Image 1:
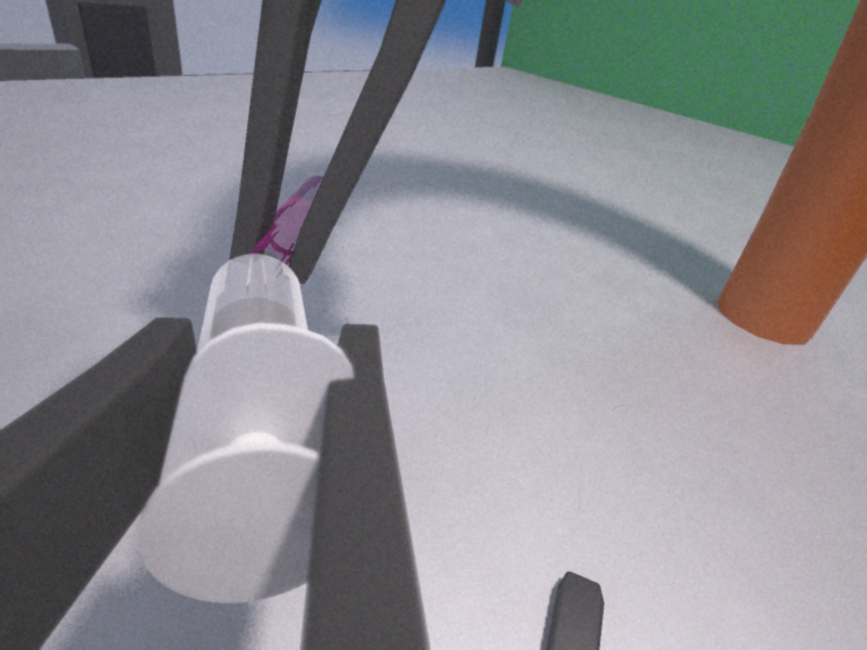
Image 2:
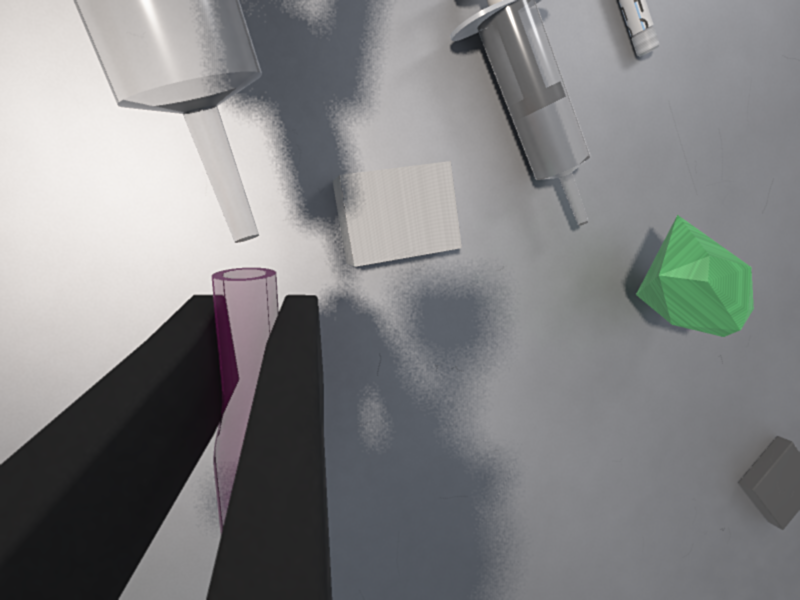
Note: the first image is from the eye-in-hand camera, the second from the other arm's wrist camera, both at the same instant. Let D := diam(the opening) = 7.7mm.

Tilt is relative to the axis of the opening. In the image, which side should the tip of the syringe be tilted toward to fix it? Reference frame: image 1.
Right
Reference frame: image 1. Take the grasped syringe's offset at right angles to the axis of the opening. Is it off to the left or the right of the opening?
left
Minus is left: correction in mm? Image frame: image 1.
0.6 mm
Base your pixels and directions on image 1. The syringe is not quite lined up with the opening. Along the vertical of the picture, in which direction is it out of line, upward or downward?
Upward
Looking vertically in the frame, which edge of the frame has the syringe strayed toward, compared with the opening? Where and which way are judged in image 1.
The top edge
